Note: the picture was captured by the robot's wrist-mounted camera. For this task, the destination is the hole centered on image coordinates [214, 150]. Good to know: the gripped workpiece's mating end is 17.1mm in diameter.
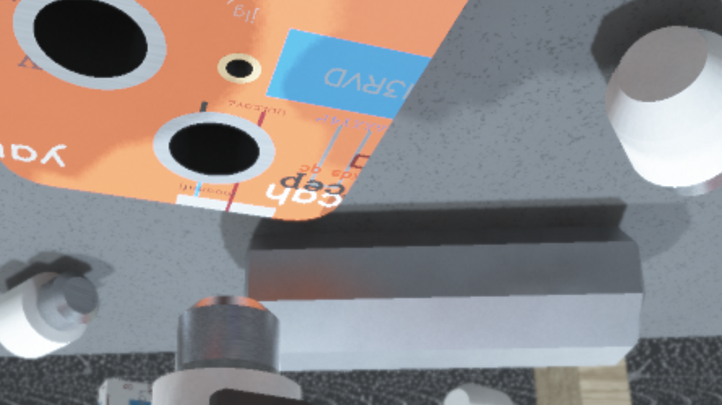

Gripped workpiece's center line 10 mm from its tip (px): [228, 366]
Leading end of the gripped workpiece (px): [229, 309]
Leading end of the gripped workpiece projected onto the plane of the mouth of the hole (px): [235, 112]
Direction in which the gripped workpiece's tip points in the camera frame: [0.00, -0.96, 0.29]
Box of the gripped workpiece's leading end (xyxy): [193, 295, 265, 322]
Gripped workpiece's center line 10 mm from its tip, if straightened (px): [227, 365]
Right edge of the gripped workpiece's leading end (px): [265, 311]
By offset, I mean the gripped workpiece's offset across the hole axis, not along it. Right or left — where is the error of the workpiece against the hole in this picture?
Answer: Right
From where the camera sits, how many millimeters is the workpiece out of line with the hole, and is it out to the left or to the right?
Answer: 3.8 mm, to the right
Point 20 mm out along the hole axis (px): [210, 241]
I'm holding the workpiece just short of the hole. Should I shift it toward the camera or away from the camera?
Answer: I should shift it away from the camera.
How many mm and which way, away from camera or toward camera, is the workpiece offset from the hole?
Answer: 12.1 mm toward the camera.
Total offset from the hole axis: 12.7 mm
